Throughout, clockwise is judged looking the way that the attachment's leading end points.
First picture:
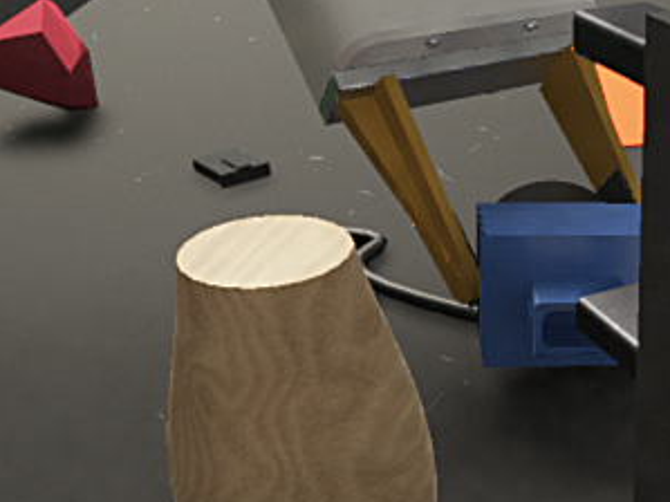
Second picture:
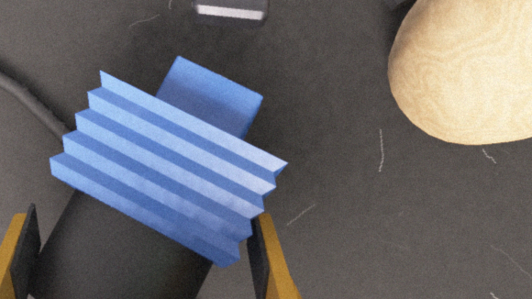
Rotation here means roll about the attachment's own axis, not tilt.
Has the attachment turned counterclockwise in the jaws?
Yes

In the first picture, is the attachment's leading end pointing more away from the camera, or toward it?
Toward

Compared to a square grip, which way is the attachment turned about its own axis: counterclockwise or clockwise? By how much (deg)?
Counterclockwise, 4 degrees
